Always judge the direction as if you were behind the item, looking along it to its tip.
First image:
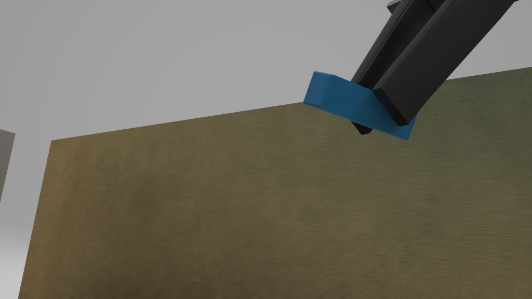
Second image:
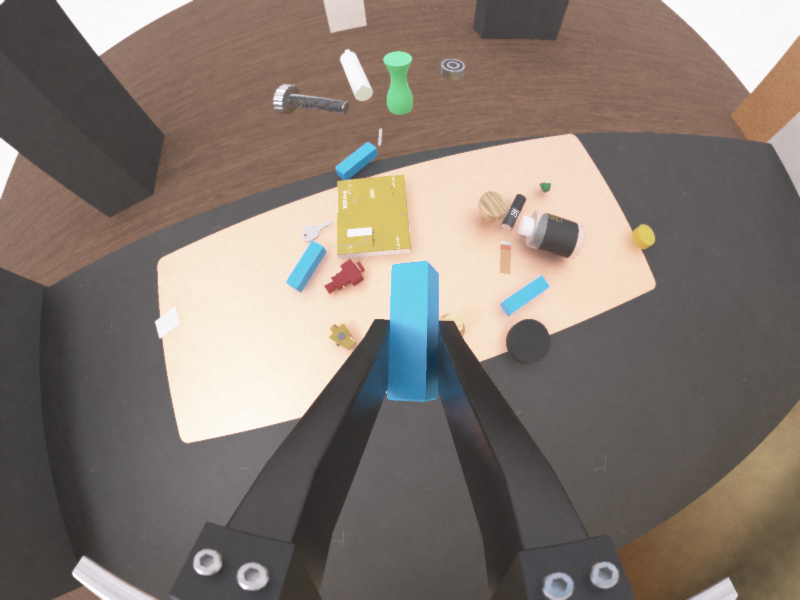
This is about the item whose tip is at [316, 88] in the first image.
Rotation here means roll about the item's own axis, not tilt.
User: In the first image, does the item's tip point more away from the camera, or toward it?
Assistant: toward
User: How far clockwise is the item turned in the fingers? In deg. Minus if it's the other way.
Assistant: -20
